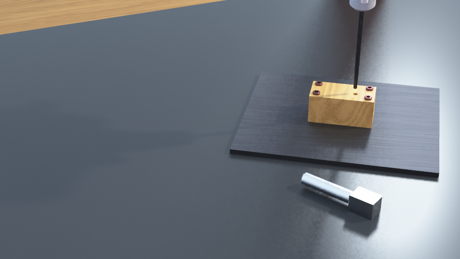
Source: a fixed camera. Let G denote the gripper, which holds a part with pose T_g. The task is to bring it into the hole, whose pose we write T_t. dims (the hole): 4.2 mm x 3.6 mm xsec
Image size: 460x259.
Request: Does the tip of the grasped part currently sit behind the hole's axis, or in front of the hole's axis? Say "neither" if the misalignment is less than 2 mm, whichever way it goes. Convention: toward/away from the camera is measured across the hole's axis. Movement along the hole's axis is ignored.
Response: neither
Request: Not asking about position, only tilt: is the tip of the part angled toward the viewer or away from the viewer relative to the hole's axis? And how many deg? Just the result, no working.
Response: 10 degrees away
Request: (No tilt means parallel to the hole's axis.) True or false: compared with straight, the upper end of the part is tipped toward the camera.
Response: True
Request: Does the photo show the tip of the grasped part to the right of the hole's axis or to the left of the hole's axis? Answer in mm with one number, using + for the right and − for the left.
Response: -0.6
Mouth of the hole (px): (355, 93)
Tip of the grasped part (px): (355, 87)
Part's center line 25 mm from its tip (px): (357, 64)
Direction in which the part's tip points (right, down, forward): [0.03, 0.75, 0.66]
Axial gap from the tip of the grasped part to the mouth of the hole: 5.6 mm
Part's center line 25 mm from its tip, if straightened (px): (357, 61)
